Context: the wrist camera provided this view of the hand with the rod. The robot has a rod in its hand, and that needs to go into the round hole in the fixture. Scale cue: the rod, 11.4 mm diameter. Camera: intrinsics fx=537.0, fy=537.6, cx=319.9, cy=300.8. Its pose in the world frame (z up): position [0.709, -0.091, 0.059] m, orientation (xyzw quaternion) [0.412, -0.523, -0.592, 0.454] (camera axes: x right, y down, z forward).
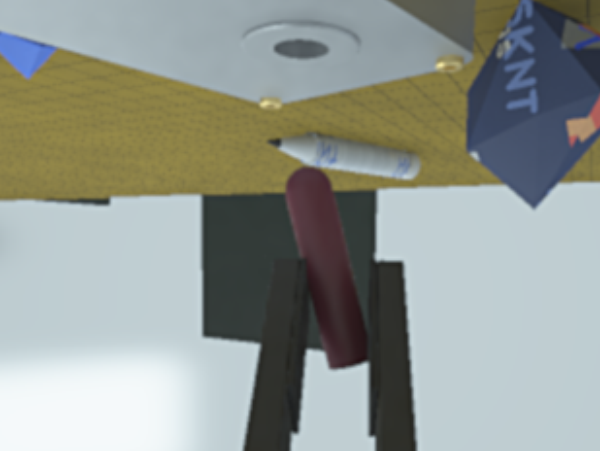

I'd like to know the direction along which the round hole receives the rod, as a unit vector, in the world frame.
[0.00, 0.00, -1.00]
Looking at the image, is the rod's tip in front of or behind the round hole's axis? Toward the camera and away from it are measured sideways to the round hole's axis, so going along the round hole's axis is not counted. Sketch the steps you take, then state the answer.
Tip at [303, 167], round hole at [301, 49]
Gap along the axis ≈ 22.7 mm
Pushed straight in, it lands at [304, 68]
Its miss has a component of 18.3 px away from the viewer
Scale that way ≈ 1.5 px/mm
Offset = 18.3 / 1.5 = 12.2 mm
So: Behind
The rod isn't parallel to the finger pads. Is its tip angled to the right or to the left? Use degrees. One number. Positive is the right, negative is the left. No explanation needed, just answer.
-15
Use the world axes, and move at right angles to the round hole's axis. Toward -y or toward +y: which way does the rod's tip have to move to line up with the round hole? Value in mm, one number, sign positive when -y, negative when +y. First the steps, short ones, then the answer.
Move to the right ≈ -0.6 mm, along [-0.28, -0.96, 0.00]
Move away from the viewer ≈ -12.2 mm, along [-0.96, 0.28, 0.00]
y: -0.6 × -0.96 + -12.2 × 0.28 = -2.8 mm
So: 2.8
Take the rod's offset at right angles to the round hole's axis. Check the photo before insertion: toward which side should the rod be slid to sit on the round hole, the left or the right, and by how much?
The left, 0.6 mm
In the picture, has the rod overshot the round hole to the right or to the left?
It has overshot to the right.
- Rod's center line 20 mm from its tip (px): [323, 249]
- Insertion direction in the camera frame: [0.01, -0.99, -0.11]
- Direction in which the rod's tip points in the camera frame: [-0.24, -0.97, -0.08]
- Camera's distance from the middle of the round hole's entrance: 12.5 cm
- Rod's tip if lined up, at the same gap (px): [300, 159]
